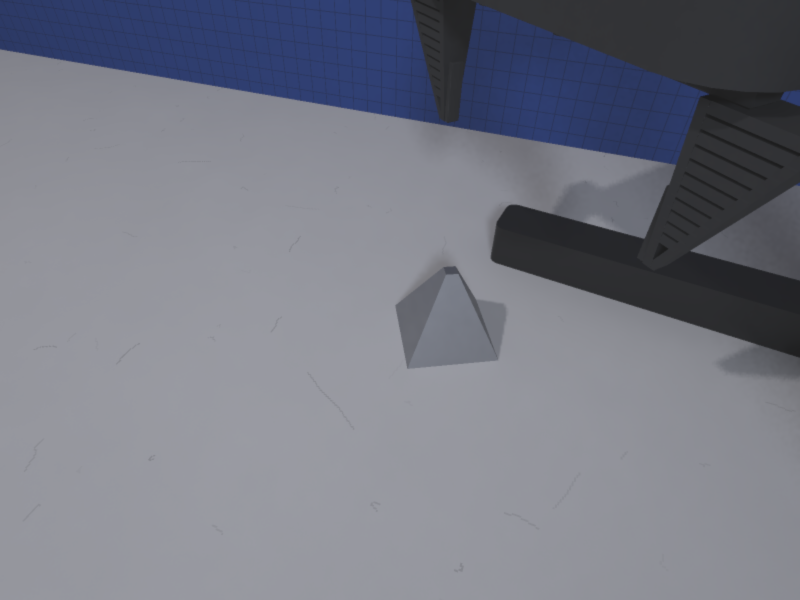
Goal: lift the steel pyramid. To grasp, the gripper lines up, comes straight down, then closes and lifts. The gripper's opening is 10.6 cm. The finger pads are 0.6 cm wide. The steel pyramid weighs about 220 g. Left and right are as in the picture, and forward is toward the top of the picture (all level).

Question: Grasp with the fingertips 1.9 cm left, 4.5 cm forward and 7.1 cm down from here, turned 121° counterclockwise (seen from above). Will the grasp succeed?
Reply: No.

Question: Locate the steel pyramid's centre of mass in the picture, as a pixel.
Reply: (445, 315)
